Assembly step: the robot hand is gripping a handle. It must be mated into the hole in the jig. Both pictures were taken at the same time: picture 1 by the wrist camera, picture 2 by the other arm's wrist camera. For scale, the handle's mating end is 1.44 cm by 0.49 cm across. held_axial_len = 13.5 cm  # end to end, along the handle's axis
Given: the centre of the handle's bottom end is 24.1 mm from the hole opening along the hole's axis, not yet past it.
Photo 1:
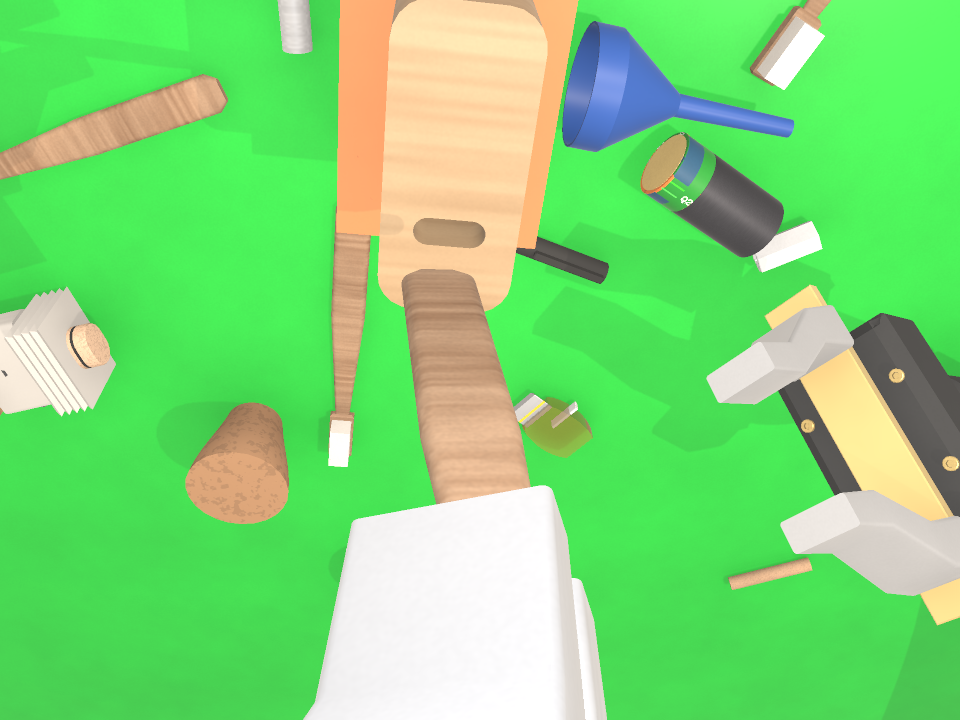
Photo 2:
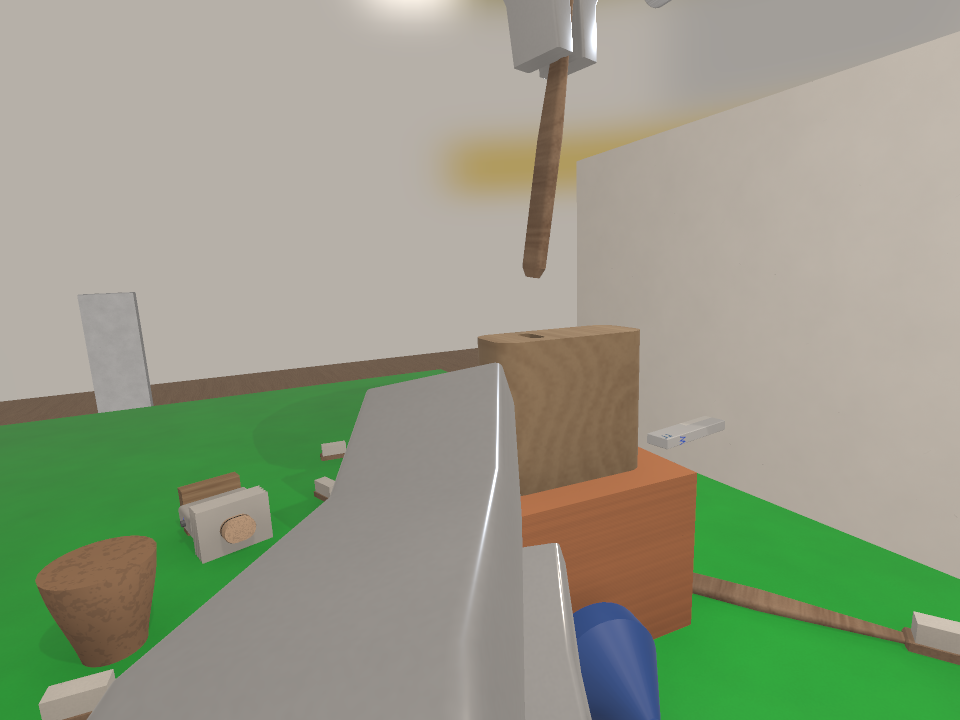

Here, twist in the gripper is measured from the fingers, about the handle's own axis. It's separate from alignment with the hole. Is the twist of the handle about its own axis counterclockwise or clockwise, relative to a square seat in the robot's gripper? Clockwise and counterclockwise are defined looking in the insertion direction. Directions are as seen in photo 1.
clockwise
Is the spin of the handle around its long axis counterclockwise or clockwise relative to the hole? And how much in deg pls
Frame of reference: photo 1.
counterclockwise, 1.4°
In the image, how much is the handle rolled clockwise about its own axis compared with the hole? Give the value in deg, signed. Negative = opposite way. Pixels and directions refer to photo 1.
-1.4
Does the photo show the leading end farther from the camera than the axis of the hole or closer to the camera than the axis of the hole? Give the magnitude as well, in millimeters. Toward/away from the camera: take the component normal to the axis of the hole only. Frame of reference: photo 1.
closer, 3.3 mm
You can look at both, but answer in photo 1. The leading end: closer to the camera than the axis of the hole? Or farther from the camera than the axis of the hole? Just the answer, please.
closer
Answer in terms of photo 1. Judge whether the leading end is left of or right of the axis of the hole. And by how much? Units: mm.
left, 2.7 mm
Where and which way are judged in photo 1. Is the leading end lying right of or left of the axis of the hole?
left
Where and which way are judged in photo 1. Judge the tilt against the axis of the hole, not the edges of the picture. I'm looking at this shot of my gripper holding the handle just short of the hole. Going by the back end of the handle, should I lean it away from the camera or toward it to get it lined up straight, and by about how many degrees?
Away from the camera, 6.4°
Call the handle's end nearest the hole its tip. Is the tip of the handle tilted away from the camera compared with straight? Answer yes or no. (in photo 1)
yes
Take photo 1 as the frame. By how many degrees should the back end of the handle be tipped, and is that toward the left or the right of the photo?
5.3°, toward the left.
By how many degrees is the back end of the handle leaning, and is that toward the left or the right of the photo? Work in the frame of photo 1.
5.3°, toward the right.
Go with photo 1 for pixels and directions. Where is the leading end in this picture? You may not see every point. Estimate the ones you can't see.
(436,276)
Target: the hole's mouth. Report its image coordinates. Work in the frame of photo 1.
(449,233)
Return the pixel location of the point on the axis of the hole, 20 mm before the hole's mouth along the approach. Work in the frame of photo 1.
(450,279)
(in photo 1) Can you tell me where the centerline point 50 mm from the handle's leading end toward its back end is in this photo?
(467,417)
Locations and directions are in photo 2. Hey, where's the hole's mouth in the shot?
(530,335)
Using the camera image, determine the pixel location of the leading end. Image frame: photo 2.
(532,277)
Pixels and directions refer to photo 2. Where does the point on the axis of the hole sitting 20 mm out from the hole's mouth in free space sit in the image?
(529,287)
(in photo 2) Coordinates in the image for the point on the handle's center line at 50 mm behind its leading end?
(548,151)
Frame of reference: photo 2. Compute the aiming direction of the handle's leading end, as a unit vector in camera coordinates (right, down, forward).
[-0.10, 0.97, 0.20]
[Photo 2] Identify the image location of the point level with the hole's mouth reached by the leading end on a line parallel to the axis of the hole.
(533,334)
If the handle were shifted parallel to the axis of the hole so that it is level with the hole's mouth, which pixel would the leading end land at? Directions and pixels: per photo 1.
(437,219)
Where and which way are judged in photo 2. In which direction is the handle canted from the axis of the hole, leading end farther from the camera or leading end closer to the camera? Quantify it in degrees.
farther, 0.8°
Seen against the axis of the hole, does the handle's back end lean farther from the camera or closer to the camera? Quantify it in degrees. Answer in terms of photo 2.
closer, 0.8°
